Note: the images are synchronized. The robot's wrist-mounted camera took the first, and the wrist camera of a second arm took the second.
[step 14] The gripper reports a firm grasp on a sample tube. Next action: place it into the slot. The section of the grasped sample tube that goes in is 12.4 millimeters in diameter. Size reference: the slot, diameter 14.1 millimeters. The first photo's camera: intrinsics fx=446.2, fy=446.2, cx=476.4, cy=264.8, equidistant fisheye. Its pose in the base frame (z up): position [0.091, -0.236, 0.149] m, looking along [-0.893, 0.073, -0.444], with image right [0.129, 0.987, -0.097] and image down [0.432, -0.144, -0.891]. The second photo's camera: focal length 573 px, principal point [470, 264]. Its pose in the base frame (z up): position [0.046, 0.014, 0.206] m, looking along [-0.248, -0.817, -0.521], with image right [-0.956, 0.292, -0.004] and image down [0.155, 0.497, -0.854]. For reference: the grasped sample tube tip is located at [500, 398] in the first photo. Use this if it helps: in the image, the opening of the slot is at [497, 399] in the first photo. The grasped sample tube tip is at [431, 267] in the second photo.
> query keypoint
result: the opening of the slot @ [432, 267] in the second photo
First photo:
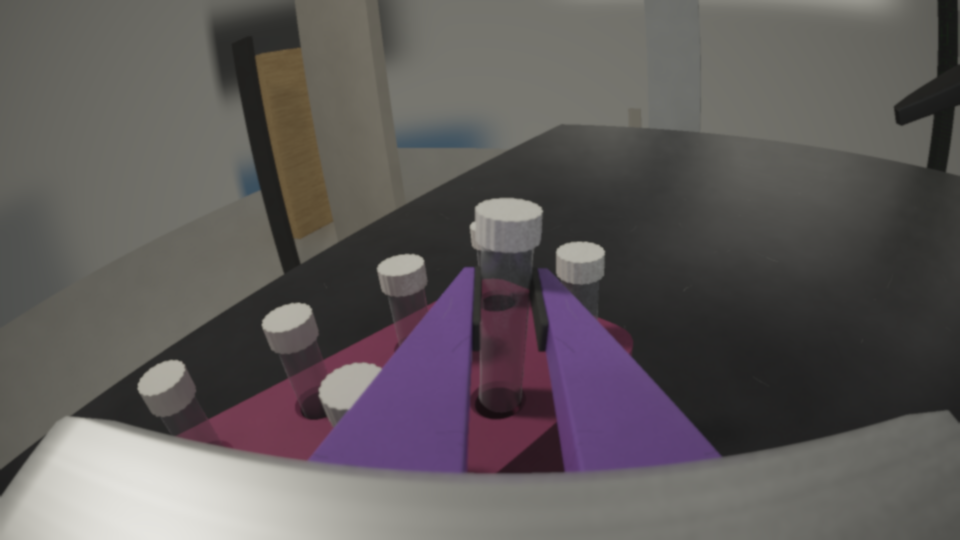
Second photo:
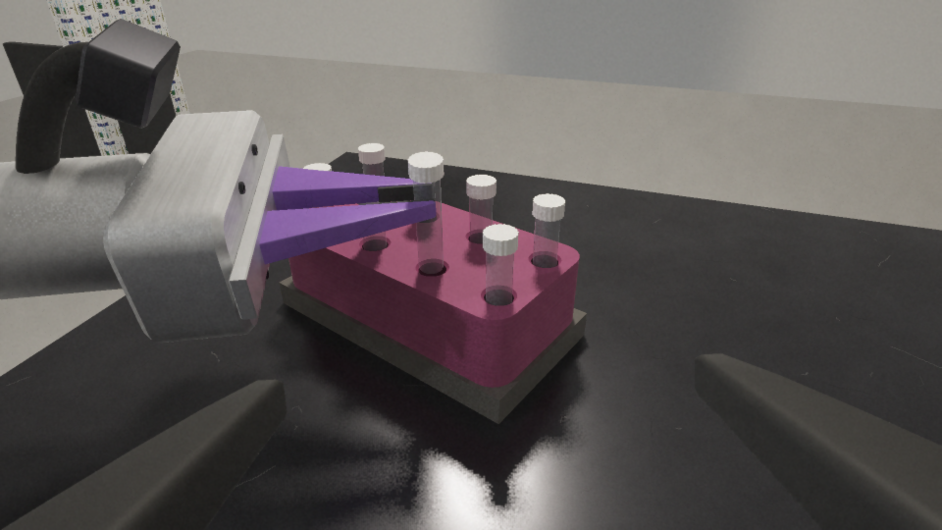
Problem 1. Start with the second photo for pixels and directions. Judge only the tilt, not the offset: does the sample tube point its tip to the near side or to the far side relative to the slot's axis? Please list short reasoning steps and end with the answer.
Tip at [431, 267]
50 mm back along its center line: [426, 178]
If it were straight, that would be at [426, 173]
The difference has a component of 4.5 px to the near side
At about 0.86 px/mm, that's 4.5 / 0.86 = 5.2 mm
Its top leans asin(5.2 / 50) = 6° that way, so its tip points to the far side
Answer: far side
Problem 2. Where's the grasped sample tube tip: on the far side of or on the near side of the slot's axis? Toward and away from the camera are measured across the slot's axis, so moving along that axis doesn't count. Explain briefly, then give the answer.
The second photo: tip at [431, 267], slot at [432, 267]
The first photo: tip at [500, 398], slot at [497, 399]
Let g be the gap along the axis, d the offset away from the second photo's camera, and s the offset to the right in the second photo
s ≈ -0.5 mm
In the second photo it looks 0.2 mm out along the axis: 0.85 g + 0.52 d = 0.2
In the first photo it looks 0.8 mm across the axis (right is positive): -0.99 d + 0.11 s = 0.8
Solving: g = 0.8 mm, d = -0.9 mm
Answer: near side
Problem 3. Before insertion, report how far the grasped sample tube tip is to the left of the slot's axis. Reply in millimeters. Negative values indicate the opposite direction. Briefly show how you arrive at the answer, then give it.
Tip at [431, 267], slot at [432, 267]
Gap along the axis ≈ 0.7 mm
Pushed straight in, it lands at [431, 268]
Its miss has a component of 1.1 px left
Scale that way ≈ 2.0 px/mm
Offset = 1.1 / 2.0 = 0.6 mm
Answer: 0.6
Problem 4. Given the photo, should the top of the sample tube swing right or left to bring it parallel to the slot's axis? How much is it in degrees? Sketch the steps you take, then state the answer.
Tip at [431, 267]
50 mm back along its center line: [426, 178]
If it were straight, that would be at [426, 173]
The difference has a component of 0.5 px left
At about 2.22 px/mm, that's 0.5 / 2.22 = 0.2 mm
Its top leans asin(0.2 / 50) = 0° that way
Answer: 0 deg
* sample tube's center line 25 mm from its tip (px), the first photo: [503, 331]
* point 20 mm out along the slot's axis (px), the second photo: [430, 232]
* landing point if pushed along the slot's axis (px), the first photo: [500, 400]
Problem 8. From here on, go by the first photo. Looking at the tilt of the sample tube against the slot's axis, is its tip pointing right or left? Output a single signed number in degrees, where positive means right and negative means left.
-6
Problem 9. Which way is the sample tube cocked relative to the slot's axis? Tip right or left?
left
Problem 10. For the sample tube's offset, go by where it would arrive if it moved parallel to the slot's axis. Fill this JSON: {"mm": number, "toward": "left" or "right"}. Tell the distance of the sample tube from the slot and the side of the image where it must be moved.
{"mm": 0.8, "toward": "left"}
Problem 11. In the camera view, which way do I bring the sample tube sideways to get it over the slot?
To the left
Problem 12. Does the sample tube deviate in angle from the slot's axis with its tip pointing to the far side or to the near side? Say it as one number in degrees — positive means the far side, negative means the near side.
1
